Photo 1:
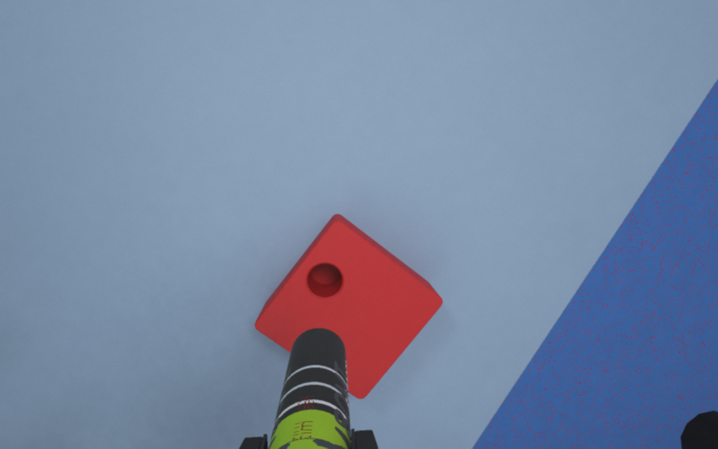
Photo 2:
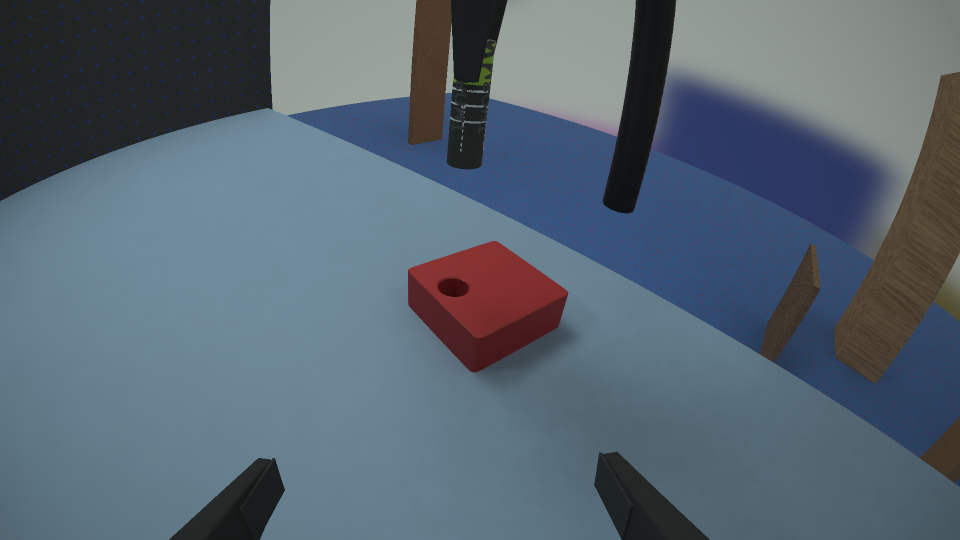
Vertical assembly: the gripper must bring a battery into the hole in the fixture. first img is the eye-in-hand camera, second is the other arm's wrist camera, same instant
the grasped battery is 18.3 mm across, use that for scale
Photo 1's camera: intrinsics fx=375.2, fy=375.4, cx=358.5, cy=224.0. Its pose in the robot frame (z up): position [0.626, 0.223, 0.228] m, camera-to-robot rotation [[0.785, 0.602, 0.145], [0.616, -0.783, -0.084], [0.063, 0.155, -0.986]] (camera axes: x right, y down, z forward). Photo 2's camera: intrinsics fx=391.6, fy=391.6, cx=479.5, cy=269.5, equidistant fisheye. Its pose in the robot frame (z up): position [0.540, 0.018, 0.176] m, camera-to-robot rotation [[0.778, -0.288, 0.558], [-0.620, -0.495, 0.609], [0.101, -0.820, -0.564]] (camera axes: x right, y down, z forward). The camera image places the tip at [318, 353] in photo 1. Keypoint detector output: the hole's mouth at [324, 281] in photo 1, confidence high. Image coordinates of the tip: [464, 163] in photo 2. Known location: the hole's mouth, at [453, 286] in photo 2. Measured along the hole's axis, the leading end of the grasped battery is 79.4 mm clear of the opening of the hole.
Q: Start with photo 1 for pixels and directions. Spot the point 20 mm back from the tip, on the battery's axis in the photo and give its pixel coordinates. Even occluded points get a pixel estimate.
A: [315, 387]
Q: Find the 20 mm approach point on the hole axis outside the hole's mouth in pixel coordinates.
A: [323, 293]
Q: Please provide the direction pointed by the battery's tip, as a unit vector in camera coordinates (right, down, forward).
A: [-0.07, -0.15, 0.99]
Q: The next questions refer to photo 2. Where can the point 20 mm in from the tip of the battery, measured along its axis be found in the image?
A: [467, 126]
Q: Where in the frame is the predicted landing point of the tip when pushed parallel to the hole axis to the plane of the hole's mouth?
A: [453, 286]
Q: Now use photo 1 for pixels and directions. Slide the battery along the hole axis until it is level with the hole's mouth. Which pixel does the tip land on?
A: [324, 281]
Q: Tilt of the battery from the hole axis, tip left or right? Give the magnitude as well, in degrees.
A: 0°
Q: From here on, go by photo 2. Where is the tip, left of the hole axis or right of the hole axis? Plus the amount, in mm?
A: 0.1 mm right
